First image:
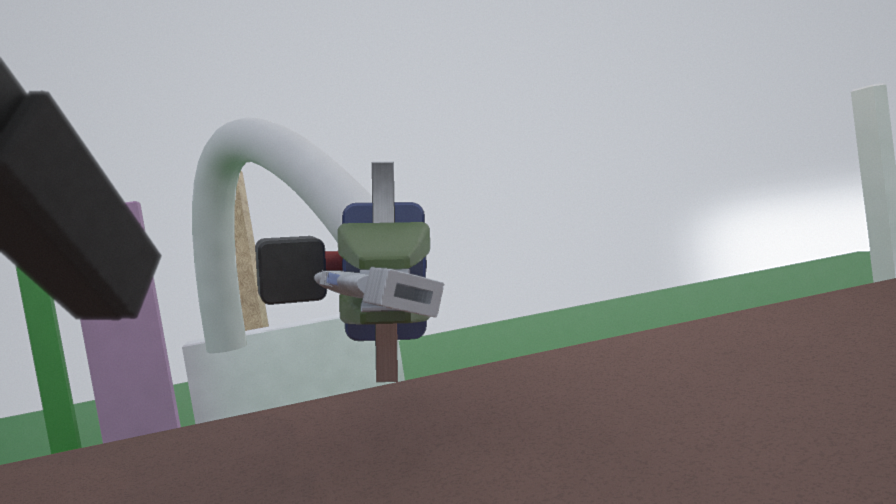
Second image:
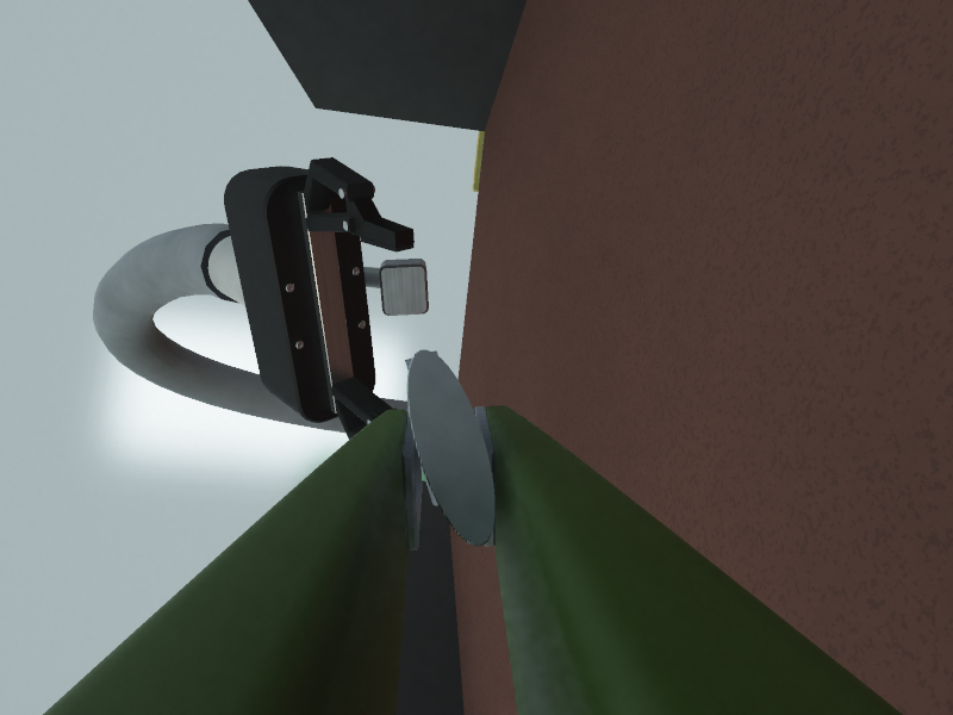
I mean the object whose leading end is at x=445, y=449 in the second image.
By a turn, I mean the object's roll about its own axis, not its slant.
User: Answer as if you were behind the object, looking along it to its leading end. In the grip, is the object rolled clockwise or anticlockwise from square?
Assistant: Anticlockwise
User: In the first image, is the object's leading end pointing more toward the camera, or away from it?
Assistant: Toward
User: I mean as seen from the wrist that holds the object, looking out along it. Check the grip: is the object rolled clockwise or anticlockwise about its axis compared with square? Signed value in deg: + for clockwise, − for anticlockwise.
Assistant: -16
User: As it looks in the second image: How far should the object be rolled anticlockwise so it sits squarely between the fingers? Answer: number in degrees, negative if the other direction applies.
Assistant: -16
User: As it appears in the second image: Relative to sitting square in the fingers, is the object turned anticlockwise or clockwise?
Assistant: Anticlockwise
